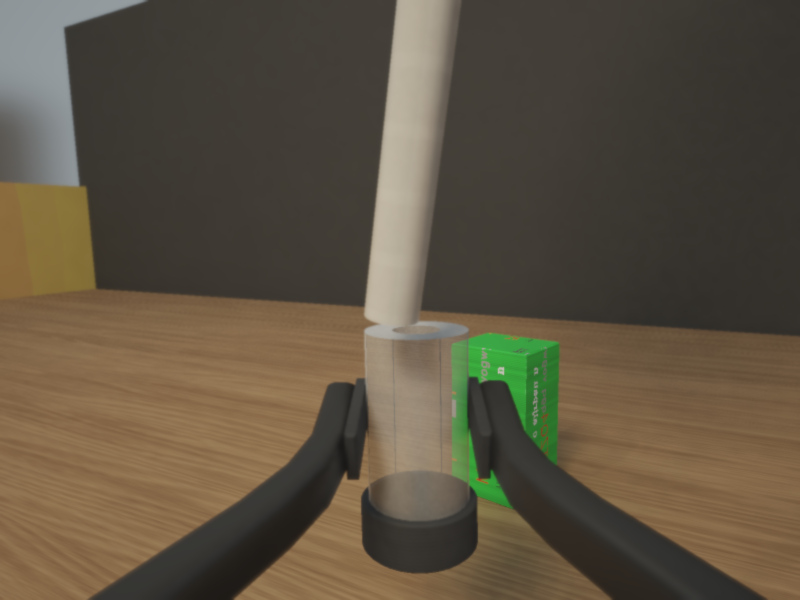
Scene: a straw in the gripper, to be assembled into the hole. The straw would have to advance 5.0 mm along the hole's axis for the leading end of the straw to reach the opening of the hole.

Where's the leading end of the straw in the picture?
[391, 317]
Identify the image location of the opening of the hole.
[416, 329]
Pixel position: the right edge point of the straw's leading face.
[418, 320]
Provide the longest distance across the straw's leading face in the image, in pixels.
54 px
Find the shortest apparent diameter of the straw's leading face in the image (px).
16 px
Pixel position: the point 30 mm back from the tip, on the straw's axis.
[417, 99]
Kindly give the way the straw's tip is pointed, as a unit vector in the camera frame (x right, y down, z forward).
[-0.12, 0.96, 0.26]
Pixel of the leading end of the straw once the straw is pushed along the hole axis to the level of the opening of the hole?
[392, 350]
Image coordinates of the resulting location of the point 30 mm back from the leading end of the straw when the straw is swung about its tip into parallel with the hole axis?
[386, 103]
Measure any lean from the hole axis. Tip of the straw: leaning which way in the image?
Left
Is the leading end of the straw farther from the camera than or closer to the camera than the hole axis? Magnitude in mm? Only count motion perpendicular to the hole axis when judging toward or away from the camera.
Closer, 17.2 mm
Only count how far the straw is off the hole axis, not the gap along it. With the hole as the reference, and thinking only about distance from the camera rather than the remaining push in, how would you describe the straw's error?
Closer to the camera than the target
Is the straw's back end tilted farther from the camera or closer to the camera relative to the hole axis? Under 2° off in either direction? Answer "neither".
Closer
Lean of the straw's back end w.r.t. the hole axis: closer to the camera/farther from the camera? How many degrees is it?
Closer, 8°
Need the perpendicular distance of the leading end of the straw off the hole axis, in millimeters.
17.7 mm
